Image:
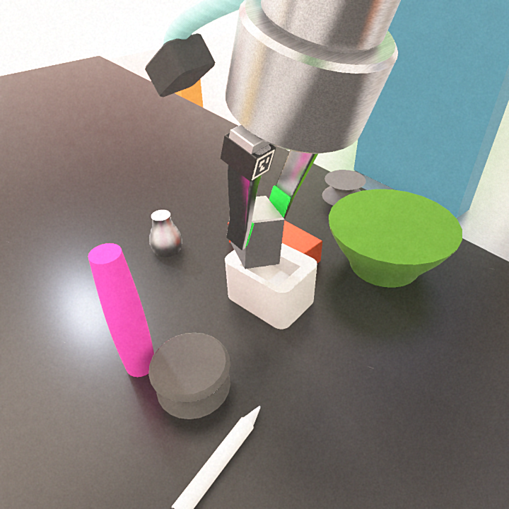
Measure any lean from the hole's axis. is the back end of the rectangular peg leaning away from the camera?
yes
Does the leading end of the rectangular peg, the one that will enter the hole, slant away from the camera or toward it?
toward
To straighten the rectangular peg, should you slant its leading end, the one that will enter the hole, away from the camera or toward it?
away
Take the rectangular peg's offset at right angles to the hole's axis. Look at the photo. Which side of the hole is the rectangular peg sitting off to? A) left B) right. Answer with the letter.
A
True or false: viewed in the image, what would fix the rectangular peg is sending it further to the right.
True
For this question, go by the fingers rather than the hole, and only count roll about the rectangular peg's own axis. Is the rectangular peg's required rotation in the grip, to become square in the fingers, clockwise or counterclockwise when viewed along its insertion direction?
Counterclockwise
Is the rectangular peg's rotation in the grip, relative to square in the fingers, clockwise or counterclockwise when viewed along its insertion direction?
Clockwise
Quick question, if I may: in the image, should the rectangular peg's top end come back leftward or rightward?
It should come back 5° leftward.
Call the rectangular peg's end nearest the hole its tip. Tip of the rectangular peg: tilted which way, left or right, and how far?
5° to the left
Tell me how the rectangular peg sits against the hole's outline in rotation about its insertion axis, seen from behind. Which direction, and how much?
Clockwise, 31 degrees
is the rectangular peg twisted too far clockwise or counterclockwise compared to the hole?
clockwise
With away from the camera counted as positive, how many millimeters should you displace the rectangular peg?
11.6 mm
